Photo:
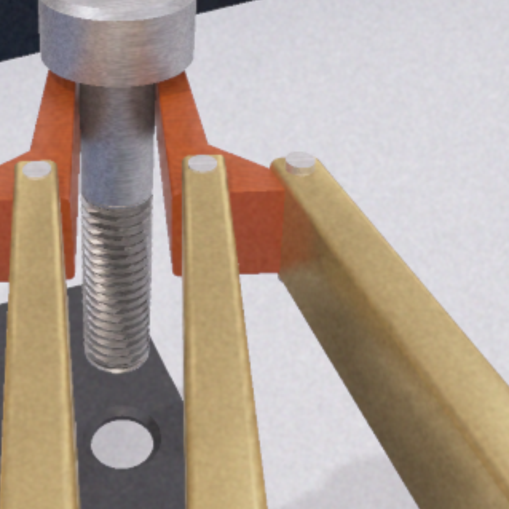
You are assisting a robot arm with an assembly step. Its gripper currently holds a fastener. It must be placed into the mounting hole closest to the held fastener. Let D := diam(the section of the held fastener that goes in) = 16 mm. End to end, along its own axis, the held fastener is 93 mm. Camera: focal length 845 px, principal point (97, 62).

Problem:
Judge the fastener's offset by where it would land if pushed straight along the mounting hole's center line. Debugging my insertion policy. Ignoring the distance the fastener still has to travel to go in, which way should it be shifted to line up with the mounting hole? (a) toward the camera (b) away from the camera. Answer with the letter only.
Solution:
b

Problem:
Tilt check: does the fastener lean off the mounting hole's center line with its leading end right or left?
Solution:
Left

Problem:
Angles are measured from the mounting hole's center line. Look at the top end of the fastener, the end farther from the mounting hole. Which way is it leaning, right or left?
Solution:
Right
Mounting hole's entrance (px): (121, 437)
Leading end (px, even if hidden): (116, 350)
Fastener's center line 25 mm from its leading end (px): (116, 267)
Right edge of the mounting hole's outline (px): (153, 435)
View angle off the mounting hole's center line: 40.5°
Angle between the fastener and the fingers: 91.3°
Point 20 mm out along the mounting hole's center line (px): (119, 379)
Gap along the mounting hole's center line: 31.9 mm
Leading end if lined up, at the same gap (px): (117, 343)
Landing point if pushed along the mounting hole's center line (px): (120, 444)
